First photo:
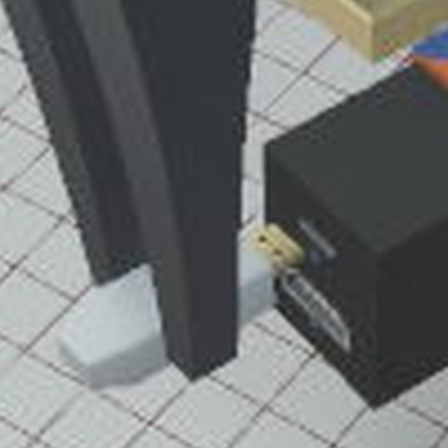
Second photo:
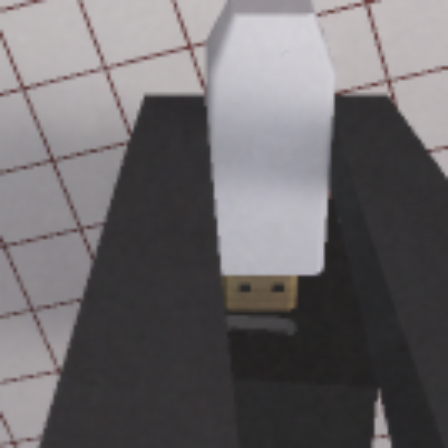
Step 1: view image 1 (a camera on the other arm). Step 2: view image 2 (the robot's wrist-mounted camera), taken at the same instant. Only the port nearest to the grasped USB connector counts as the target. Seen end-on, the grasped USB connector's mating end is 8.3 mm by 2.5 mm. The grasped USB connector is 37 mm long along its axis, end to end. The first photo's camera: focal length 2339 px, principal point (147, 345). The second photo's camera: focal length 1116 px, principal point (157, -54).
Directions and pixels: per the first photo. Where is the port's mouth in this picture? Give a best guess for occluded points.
(315, 235)
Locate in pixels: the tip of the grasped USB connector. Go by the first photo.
(289, 241)
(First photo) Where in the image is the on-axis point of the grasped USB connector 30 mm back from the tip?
(116, 338)
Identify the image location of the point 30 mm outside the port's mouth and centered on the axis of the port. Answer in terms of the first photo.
(144, 331)
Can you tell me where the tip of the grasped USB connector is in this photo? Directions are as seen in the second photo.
(259, 304)
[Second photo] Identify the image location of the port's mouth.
(258, 325)
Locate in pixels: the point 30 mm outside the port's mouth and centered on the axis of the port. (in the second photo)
(267, 97)
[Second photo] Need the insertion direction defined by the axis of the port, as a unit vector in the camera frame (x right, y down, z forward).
[0.00, 0.93, 0.37]
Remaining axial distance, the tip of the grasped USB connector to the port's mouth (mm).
4.7 mm
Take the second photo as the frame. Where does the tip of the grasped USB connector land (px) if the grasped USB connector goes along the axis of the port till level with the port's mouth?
(257, 337)
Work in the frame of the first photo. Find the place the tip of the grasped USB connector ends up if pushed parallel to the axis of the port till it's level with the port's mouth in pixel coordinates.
(315, 226)
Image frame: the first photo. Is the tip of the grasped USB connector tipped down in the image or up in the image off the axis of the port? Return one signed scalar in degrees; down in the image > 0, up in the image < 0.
0
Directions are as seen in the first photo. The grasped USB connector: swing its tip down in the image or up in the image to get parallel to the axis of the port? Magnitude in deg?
0 deg
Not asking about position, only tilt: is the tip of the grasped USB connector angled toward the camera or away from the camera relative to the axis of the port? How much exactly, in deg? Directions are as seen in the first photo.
0 deg
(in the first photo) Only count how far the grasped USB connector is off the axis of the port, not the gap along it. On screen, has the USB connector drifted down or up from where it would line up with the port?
Up
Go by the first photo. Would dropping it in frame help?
Yes
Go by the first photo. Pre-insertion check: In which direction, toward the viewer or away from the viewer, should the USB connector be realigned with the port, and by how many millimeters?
Away from the viewer, 1.7 mm
